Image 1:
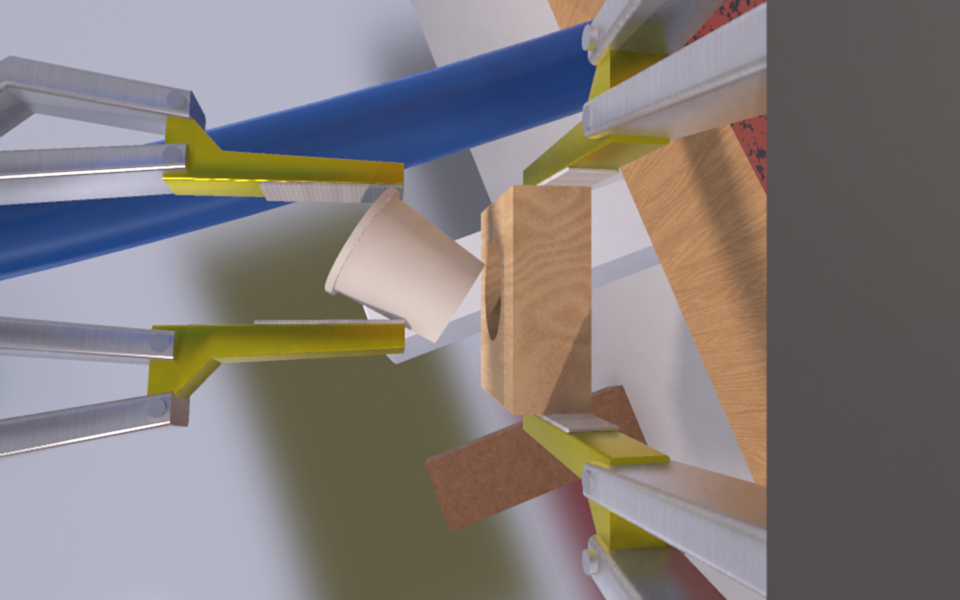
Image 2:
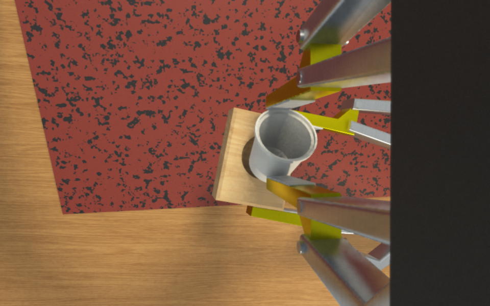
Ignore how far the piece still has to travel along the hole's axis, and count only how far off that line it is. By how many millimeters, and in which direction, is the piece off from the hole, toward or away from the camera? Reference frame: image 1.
2 mm toward the camera

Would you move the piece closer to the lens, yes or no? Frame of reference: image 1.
No

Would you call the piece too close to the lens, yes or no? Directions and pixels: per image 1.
Yes

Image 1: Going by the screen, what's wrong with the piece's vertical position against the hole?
It's low

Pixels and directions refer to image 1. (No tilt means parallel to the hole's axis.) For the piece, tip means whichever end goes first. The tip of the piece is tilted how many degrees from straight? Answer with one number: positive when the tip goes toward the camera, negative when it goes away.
+5°

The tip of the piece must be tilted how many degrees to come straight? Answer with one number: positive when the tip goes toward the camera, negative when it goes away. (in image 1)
-5°

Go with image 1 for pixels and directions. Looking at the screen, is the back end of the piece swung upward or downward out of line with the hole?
upward

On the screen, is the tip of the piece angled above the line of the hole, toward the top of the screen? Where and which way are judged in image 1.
No
